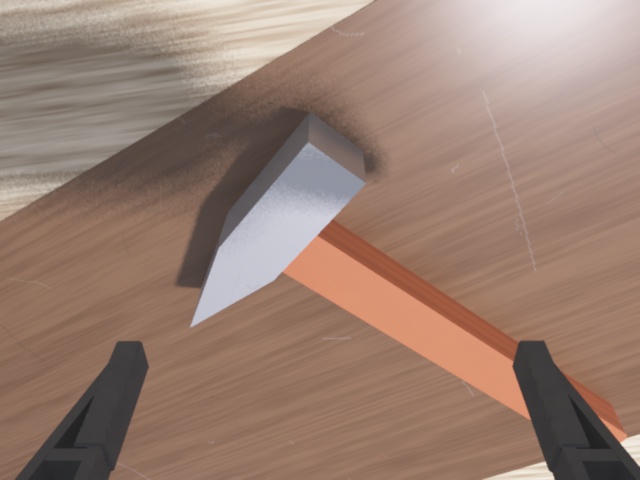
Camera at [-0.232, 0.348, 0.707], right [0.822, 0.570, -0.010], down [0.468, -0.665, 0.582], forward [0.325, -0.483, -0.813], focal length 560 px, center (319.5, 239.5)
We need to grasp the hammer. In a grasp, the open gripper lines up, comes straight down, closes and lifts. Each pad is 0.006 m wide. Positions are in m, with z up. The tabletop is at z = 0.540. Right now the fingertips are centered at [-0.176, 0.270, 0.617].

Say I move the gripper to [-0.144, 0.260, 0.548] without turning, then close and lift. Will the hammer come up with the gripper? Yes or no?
No

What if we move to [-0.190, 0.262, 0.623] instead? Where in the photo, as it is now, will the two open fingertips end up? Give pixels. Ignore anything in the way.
[67, 370] and [451, 370]
